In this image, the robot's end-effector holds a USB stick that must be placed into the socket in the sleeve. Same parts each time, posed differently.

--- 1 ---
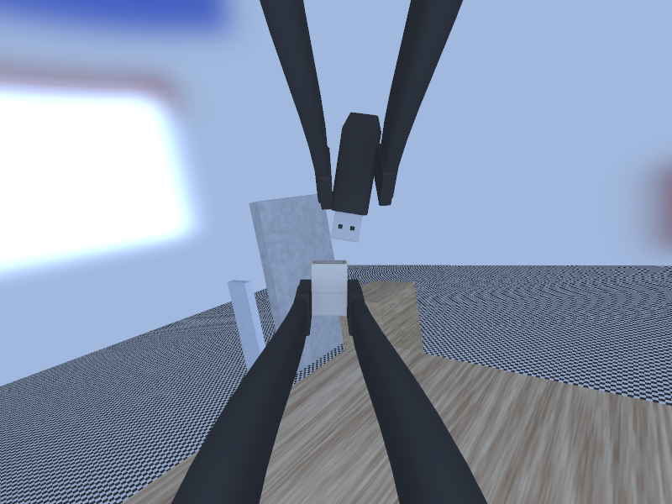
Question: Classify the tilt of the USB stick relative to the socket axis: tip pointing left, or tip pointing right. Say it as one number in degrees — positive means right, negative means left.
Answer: -8

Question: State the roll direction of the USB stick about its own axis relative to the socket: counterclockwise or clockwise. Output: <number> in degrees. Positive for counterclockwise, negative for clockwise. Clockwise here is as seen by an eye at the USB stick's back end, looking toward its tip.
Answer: -7

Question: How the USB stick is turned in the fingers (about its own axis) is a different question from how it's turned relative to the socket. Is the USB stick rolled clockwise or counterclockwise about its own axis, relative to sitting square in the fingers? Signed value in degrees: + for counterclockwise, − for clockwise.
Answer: -7

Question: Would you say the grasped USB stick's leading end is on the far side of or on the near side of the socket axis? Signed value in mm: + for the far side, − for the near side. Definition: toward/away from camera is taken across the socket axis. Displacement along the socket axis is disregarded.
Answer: 0.5
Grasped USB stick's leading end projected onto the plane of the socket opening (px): [344, 261]

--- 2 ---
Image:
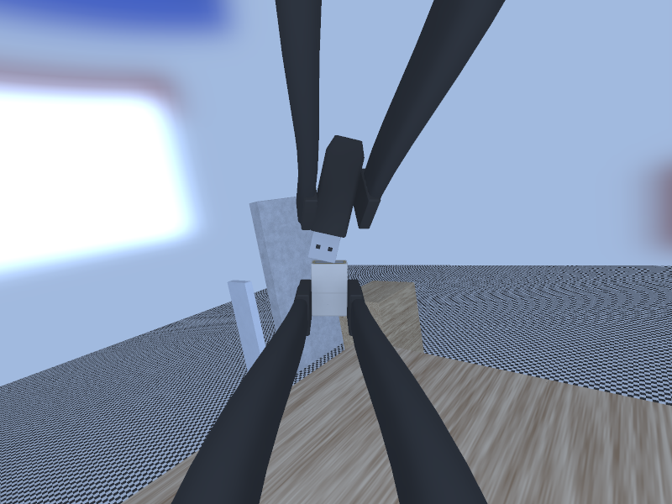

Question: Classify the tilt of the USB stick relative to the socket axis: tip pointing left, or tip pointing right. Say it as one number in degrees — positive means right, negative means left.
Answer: -13

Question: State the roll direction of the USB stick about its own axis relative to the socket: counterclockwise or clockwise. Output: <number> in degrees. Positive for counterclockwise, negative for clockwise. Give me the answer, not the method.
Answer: 1

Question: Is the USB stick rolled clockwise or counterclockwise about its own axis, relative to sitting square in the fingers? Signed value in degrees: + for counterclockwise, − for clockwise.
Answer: -11

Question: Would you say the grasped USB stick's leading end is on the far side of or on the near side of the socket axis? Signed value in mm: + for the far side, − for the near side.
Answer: -1.8
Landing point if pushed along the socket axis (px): [321, 262]

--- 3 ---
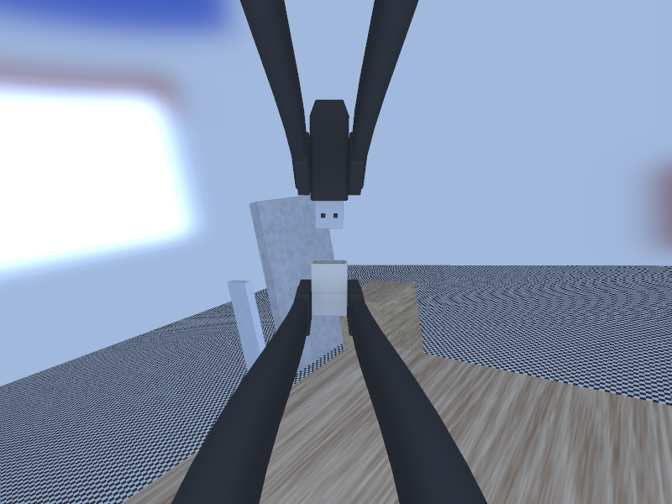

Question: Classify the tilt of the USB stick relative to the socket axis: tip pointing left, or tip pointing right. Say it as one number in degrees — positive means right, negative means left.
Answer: 0

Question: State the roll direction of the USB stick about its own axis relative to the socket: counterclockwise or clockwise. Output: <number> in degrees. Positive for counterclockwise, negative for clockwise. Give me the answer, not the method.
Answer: 0

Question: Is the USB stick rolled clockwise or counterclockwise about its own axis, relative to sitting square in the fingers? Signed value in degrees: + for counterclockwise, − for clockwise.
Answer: 0

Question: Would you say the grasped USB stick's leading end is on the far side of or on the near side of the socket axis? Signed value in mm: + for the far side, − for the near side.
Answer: 0.0
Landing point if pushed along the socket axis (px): [329, 261]
